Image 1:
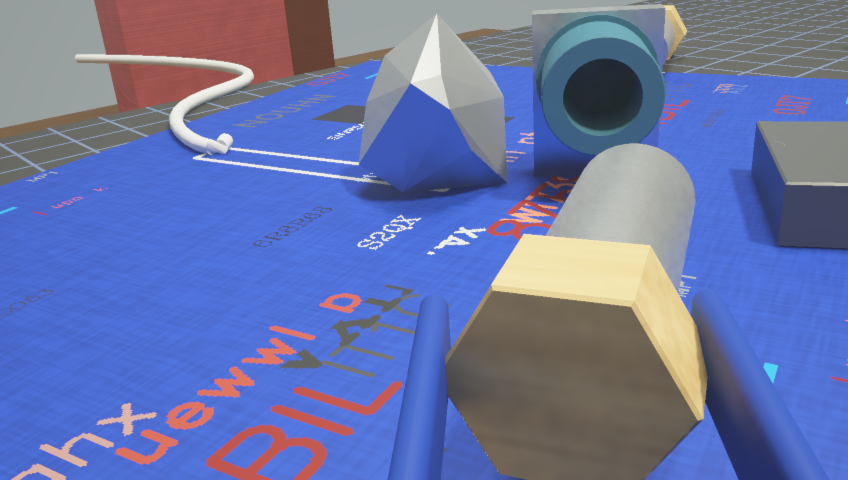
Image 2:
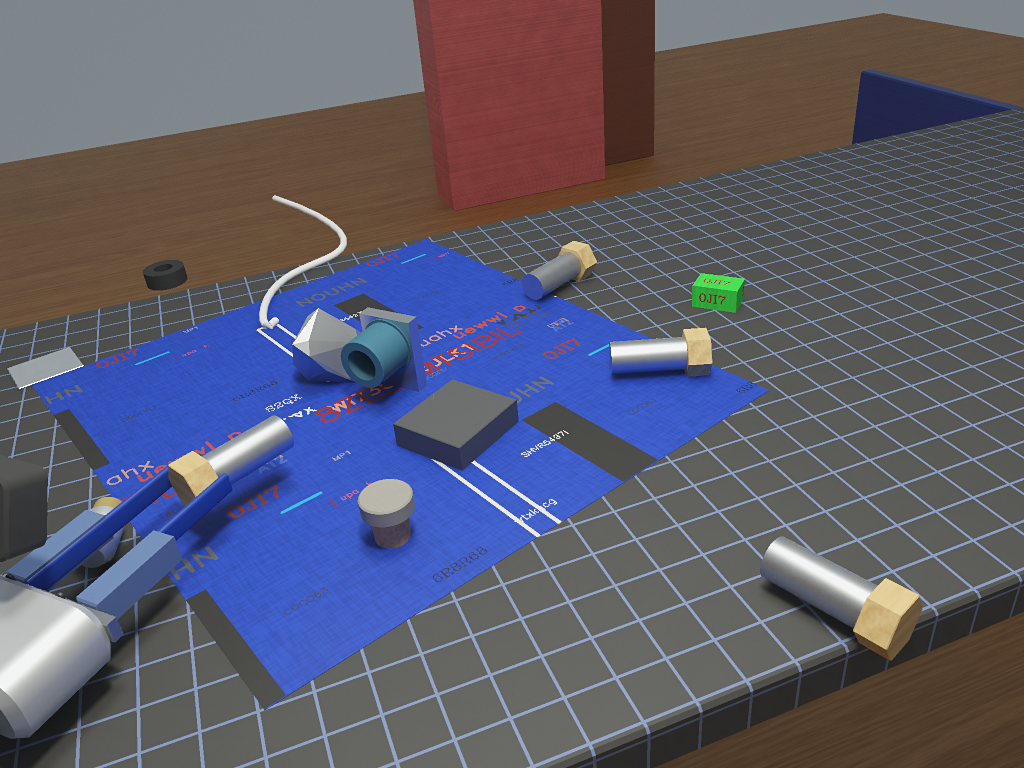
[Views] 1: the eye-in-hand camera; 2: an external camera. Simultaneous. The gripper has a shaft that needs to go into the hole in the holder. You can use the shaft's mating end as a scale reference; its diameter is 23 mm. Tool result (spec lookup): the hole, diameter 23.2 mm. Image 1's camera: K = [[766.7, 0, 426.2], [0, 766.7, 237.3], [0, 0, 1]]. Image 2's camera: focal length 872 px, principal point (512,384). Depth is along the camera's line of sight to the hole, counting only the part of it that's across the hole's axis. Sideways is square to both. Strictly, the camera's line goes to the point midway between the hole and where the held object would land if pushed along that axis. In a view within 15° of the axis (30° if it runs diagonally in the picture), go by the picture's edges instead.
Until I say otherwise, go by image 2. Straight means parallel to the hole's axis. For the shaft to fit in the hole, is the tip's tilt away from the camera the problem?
No
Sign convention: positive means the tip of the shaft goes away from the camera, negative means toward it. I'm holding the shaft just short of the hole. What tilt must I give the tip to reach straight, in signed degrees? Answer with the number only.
11
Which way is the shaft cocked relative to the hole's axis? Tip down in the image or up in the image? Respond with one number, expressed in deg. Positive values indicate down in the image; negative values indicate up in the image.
8
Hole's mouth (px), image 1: (602,98)
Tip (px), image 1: (634,199)
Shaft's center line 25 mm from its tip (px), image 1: (614,251)
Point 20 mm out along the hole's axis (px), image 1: (607,115)
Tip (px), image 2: (282,431)
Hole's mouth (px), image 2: (361,365)
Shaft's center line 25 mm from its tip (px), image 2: (247,452)
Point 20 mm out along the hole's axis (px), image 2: (343,380)
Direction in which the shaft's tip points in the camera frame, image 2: [0.66, -0.45, 0.60]
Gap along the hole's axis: 82.6 mm
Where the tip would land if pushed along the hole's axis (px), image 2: (363,367)
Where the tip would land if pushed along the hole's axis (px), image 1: (605,101)
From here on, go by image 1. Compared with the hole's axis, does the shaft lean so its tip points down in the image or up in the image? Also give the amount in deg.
2° up
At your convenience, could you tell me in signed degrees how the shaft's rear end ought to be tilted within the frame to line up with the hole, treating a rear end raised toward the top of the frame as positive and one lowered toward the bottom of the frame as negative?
+2°
